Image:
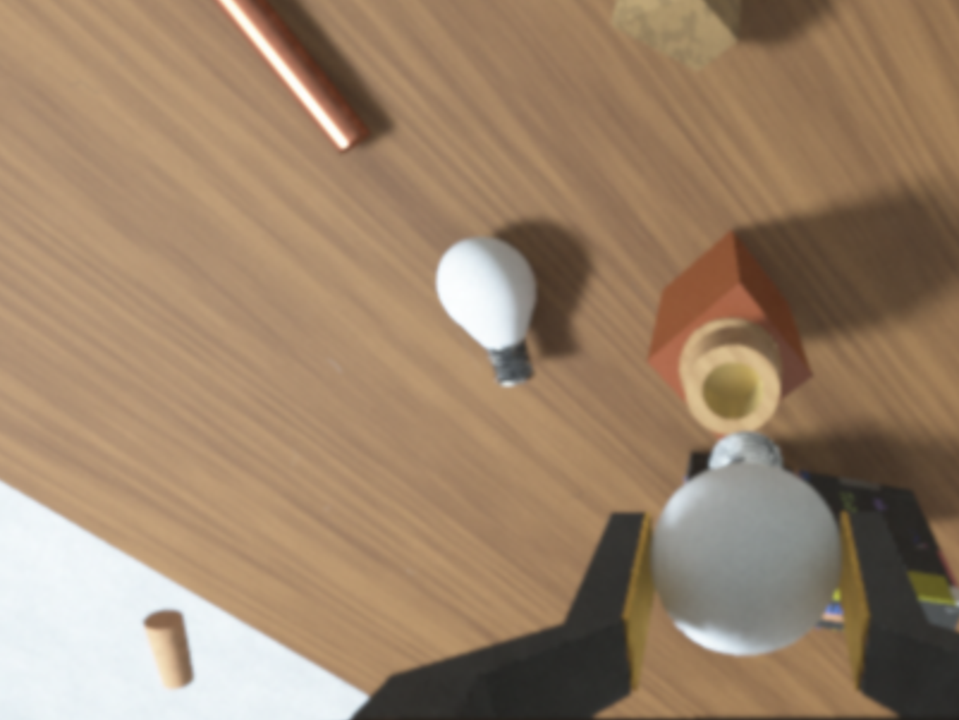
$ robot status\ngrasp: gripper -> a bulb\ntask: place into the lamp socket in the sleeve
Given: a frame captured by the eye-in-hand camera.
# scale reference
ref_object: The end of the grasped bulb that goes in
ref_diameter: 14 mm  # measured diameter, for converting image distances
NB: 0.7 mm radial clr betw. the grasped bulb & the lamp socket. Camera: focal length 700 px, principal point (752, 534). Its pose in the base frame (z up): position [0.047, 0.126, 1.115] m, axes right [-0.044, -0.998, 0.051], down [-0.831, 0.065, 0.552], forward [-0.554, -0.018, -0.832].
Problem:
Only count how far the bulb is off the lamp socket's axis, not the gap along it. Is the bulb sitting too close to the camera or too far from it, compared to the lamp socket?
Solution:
Too close
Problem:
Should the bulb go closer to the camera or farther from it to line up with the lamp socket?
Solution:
Farther
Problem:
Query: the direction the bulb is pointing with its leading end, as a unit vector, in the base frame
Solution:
[0.02, -0.04, -1.00]
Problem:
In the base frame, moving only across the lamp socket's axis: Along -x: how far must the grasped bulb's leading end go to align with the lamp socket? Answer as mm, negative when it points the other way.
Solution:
+3.7
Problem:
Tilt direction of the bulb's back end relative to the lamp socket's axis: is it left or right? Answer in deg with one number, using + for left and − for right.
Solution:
+3
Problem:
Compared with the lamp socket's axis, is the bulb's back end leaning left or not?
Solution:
Yes
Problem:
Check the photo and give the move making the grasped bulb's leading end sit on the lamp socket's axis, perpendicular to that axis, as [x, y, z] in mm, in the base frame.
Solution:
[-3.7, 1.6, 0.0]
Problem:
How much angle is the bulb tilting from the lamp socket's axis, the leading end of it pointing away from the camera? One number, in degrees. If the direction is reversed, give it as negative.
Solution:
-1
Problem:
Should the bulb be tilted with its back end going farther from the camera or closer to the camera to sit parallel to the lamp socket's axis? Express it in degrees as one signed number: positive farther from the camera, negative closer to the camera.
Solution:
-1
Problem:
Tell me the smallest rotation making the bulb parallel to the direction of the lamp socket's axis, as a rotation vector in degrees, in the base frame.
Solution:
[3, 1, 0]
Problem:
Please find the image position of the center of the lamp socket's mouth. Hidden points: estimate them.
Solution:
(732, 391)
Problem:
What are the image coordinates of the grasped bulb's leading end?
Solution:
(746, 461)
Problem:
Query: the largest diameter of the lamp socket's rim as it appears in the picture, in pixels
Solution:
61
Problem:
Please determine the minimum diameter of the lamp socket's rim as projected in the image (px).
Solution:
58
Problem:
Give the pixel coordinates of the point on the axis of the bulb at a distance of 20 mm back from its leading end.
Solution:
(746, 517)
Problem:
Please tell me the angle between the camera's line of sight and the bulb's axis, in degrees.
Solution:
29
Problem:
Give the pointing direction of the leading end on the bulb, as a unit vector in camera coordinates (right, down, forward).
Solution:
[-0.01, -0.57, 0.82]
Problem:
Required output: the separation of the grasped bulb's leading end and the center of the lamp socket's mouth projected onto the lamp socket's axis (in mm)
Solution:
44.6
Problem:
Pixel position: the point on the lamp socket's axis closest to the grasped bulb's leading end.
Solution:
(739, 478)
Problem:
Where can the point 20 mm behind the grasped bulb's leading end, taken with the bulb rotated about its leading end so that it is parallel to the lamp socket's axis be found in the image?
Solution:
(751, 515)
